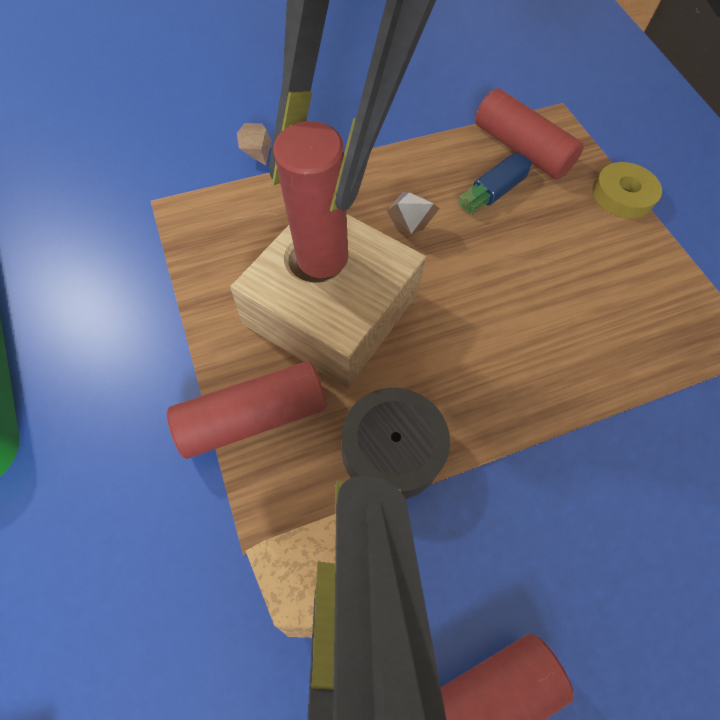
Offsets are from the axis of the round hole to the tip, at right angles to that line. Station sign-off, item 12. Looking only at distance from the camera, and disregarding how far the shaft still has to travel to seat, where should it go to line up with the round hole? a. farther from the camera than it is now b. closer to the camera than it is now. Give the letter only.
a

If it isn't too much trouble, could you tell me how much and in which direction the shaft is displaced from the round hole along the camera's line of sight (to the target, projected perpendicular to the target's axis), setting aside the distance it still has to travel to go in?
2.6 mm toward the camera

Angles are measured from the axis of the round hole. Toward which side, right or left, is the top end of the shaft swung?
left

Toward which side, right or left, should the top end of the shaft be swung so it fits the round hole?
right

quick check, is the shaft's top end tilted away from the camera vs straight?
no

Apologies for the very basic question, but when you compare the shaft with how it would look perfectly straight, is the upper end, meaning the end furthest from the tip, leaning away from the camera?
No

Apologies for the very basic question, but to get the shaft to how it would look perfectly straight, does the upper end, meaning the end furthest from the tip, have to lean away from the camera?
Yes

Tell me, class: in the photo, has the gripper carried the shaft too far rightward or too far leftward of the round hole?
It has carried it too far rightward.

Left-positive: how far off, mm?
-3.8 mm

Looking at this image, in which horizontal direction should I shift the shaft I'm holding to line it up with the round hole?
To the left.
